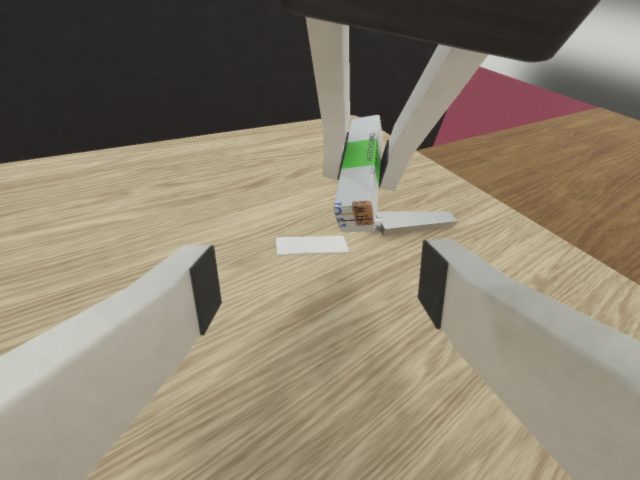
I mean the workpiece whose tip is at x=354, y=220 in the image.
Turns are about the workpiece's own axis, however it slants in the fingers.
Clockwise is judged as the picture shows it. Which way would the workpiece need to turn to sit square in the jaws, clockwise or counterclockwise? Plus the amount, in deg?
22° clockwise
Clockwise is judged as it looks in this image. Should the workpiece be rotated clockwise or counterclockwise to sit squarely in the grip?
clockwise
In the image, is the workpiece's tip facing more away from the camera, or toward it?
toward
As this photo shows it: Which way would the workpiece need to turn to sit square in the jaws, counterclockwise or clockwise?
clockwise
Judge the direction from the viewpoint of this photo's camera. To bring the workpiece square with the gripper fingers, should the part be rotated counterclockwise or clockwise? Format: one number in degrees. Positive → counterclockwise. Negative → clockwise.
-22
